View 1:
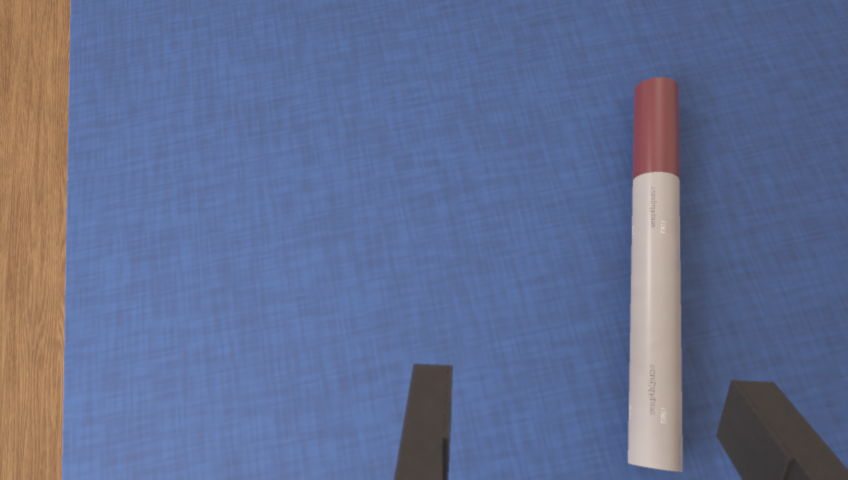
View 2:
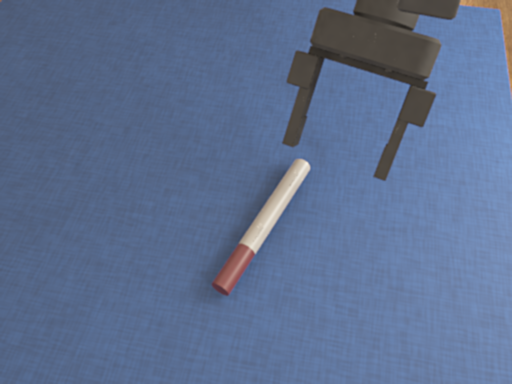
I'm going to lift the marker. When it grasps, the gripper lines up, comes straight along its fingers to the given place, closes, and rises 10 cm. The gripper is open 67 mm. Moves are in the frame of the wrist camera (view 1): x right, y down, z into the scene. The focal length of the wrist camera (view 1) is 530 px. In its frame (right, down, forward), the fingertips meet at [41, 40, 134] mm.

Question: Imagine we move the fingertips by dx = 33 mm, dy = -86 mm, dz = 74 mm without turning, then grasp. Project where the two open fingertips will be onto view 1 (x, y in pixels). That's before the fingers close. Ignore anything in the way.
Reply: [525, 123] and [700, 126]

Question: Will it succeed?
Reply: Yes
